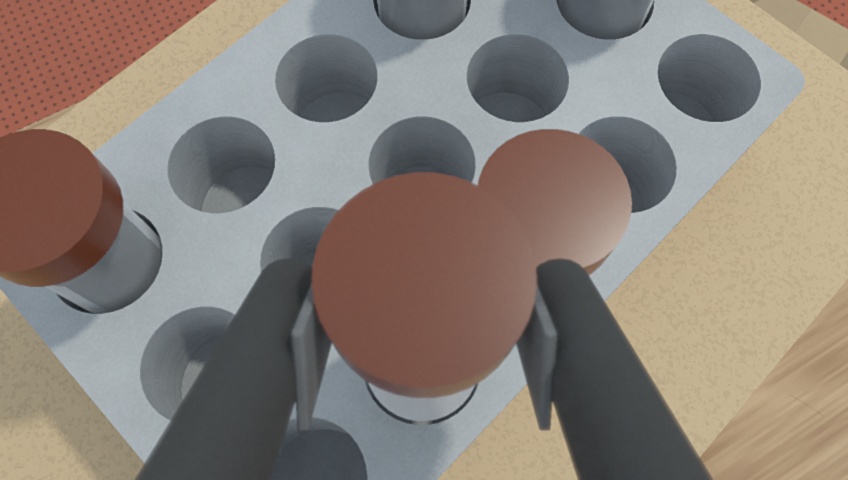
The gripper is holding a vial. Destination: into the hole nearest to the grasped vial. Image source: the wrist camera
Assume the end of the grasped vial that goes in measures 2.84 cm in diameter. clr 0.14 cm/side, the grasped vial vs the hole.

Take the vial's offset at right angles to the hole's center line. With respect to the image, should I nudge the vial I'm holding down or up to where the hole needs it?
up
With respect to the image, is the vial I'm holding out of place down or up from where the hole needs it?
down
